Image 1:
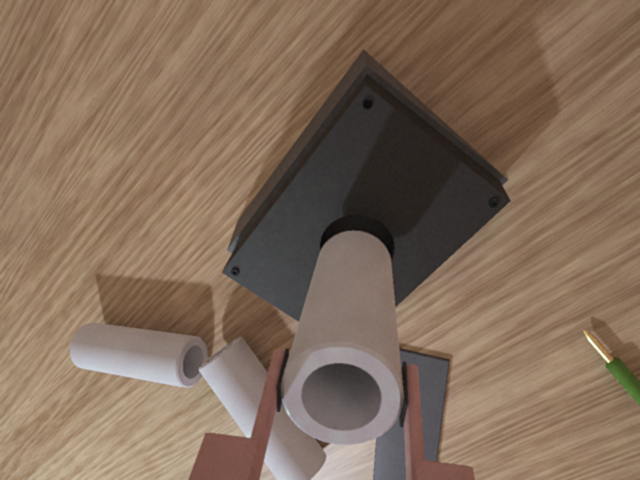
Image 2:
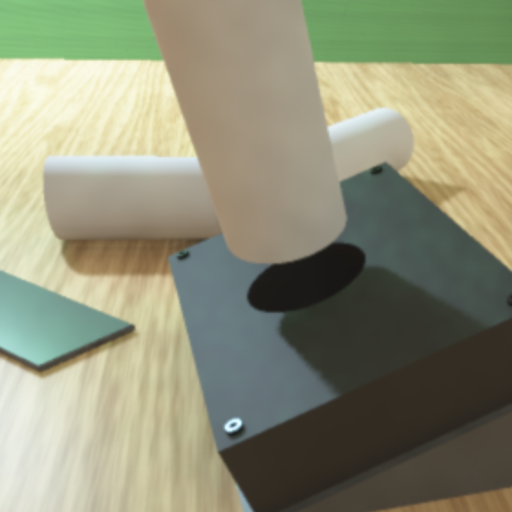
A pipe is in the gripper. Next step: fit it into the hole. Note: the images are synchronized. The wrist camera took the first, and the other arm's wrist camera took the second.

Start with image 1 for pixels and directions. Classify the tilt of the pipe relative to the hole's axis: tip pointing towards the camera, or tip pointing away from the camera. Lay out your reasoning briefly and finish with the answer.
Tip at (354, 265)
50 mm back along its center line: (349, 315)
If it were straight, that would be at (347, 335)
The difference has a component of 18.2 px towards the camera
At about 2.03 px/mm, that's 18.2 / 2.03 = 9.0 mm
Its back end leans asin(9.0 / 50) = 10° that way, so its tip points away from the camera
=> Away
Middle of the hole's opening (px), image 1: (357, 248)
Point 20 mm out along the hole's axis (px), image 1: (355, 269)
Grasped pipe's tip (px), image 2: (286, 227)
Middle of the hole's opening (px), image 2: (305, 276)
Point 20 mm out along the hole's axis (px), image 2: (280, 215)
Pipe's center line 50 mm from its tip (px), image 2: (236, 47)
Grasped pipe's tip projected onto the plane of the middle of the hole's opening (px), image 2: (305, 274)
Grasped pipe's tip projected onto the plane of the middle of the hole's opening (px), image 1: (355, 248)
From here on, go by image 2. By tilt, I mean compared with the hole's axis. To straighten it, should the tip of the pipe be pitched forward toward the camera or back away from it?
The tip should be pitched forward toward the camera.
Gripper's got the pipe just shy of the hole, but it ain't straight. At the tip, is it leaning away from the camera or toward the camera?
Away
